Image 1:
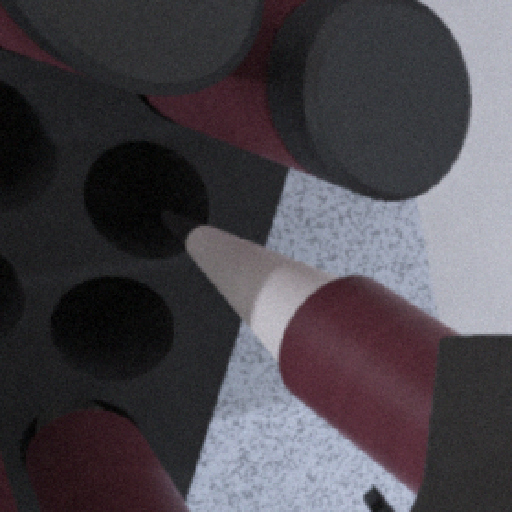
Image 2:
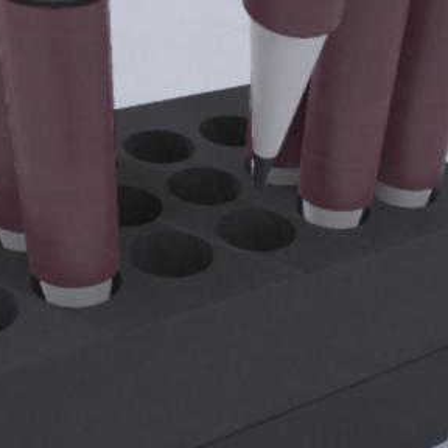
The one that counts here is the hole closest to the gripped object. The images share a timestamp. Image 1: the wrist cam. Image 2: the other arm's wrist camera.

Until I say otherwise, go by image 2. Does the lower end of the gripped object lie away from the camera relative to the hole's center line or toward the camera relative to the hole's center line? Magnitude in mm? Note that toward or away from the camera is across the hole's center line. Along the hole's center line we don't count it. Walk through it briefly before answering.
Image 2: leading end at (258, 187), hole at (256, 229)
Image 1: leading end at (166, 216), hole at (150, 202)
Let g be the gap along the axis, d the offset away from image 2's camera, and s the offset to the right in image 2
s ≈ -0.3 mm
In image 2 it looks 9.0 mm out along the axis: 0.86 g + 0.51 d = 9.0
In image 1 it looks 2.7 mm out along the axis: 0.28 g - 0.92 d + 0.29 s = 2.7
Solving: g = 10.4 mm, d = 0.1 mm
Answer: Away, 0.1 mm

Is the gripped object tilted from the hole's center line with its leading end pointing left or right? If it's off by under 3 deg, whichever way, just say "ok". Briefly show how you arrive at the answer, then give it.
Leading end at (258, 187)
30 mm back along its center line: (280, 66)
If it were straight, that would be at (270, 44)
The difference has a component of 12.3 px right
At about 5.23 px/mm, that's 12.3 / 5.23 = 2.4 mm
Its tail end leans asin(2.4 / 30) = 5° that way, so its leading end points left
Answer: Left

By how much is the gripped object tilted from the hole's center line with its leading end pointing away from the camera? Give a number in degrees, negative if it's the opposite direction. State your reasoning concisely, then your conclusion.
If it were straight, the gripped object would be seen about 62° from end-on
It's seen about 47° from end-on
Its tail end leans 62 - 47 = 15° toward the camera, so its leading end points away from the camera
Answer: +15

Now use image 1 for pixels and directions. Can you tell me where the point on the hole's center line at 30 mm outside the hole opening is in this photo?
(210, 245)

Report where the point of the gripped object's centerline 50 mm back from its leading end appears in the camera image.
(380, 370)

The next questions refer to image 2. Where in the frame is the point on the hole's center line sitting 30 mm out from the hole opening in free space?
(267, 97)

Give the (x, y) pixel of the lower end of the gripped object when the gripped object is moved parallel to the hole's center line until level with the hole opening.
(254, 229)

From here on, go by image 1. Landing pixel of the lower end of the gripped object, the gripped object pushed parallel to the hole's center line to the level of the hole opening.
(148, 203)

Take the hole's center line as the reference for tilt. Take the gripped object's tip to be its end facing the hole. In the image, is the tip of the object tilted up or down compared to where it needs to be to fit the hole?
up

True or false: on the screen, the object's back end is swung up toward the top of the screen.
False
